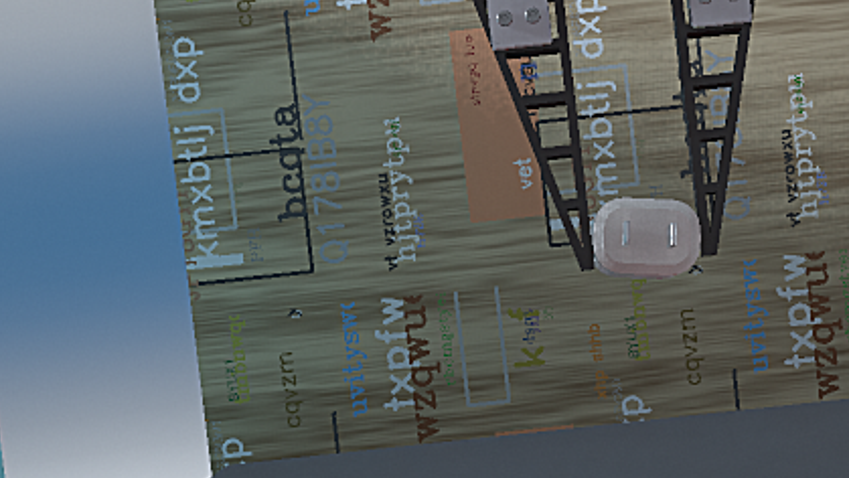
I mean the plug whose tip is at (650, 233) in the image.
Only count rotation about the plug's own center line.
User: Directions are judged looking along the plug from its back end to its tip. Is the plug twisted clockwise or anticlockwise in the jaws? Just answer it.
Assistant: Anticlockwise
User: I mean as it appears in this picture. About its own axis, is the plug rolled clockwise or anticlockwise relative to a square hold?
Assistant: Clockwise
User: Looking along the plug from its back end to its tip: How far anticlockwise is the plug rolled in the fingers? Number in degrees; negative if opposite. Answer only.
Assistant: 9
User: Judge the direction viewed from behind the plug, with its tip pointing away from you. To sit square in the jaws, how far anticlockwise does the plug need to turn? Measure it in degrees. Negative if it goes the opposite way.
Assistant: -9
